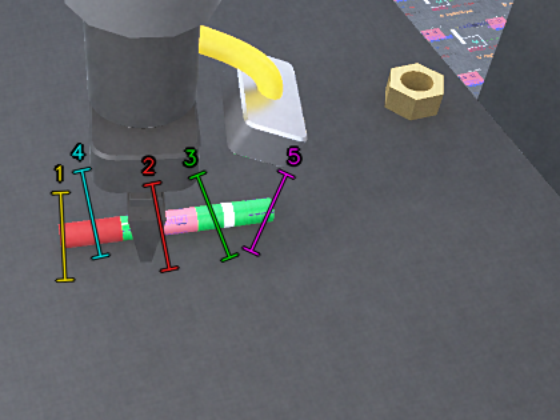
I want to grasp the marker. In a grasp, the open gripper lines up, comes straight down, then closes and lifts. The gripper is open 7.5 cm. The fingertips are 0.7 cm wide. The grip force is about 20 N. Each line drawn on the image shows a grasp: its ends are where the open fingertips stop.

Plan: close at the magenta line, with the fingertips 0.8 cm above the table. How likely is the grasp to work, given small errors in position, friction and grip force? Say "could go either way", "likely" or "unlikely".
unlikely
